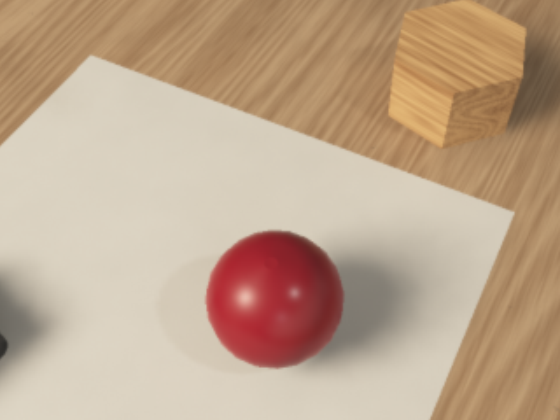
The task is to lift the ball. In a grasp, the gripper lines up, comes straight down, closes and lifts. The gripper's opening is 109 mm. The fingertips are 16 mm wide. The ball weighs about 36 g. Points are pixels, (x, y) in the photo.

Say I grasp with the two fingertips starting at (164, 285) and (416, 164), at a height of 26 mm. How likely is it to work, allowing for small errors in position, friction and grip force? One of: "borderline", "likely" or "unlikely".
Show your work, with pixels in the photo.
Way in: clear.
The fingers overlap it by 17 mm from their tips.
They only catch its edge, so the first finger pushes it aside.
Answer: unlikely
